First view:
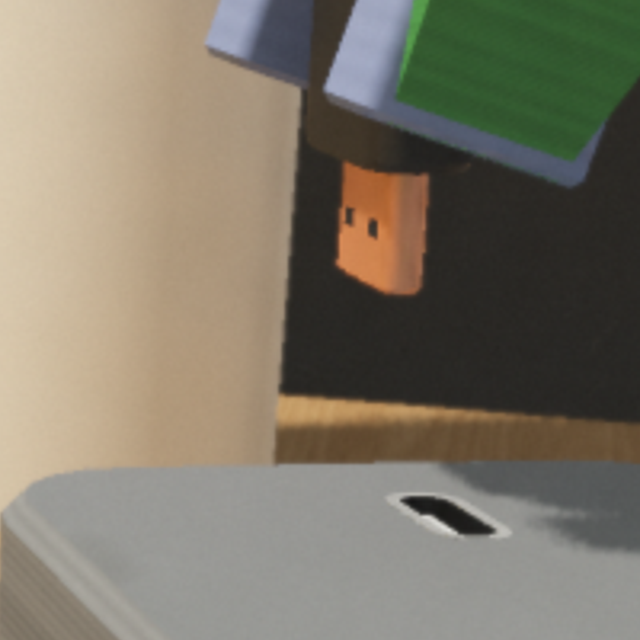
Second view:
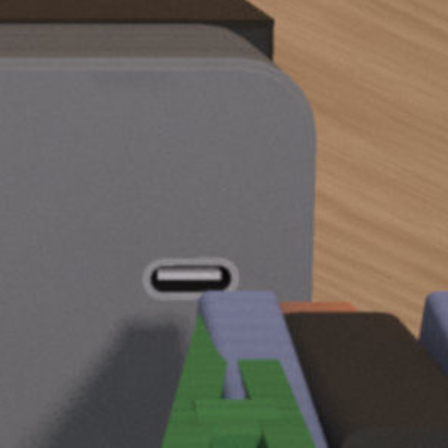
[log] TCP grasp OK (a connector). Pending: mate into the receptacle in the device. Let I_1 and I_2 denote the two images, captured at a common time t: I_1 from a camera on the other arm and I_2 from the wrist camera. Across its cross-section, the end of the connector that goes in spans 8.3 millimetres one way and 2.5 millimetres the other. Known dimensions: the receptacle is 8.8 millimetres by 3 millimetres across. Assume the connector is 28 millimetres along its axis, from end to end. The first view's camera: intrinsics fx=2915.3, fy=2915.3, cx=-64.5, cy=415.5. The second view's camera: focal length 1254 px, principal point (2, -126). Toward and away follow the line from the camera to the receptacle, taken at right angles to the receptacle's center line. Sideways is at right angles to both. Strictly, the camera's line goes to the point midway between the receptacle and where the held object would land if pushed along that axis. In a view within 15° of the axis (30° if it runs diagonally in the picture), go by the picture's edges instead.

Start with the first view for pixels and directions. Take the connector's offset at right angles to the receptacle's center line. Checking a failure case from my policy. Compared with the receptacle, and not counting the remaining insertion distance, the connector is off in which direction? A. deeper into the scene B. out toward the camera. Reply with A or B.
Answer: A
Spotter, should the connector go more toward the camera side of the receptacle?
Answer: Yes
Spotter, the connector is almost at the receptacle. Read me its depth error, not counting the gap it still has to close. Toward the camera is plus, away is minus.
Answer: -9 mm
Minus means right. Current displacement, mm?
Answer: 5 mm
